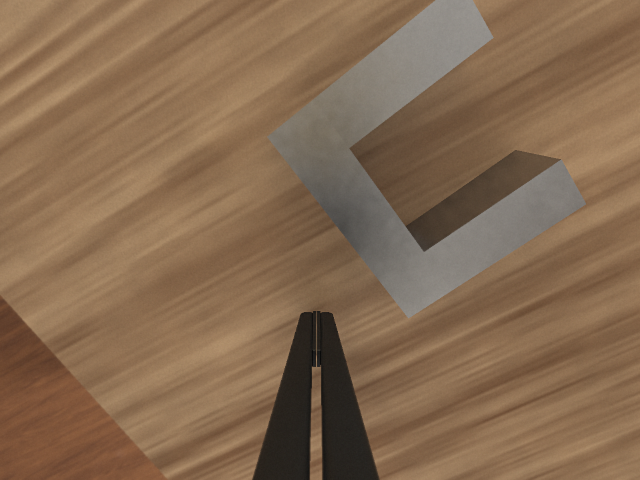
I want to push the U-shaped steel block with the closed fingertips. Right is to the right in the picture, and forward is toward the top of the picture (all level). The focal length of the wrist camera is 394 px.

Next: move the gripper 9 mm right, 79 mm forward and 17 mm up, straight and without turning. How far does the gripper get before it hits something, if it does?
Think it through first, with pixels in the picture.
Path of the gripper's tip: (316, 318) to (345, 105)
Height above the table: 5 mm to 22 mm
After 37 mm, a finger hits the U-shaped steel block at (352, 243).
Answer: About 37 mm

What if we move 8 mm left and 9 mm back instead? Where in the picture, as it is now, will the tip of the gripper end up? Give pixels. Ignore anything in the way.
(296, 337)
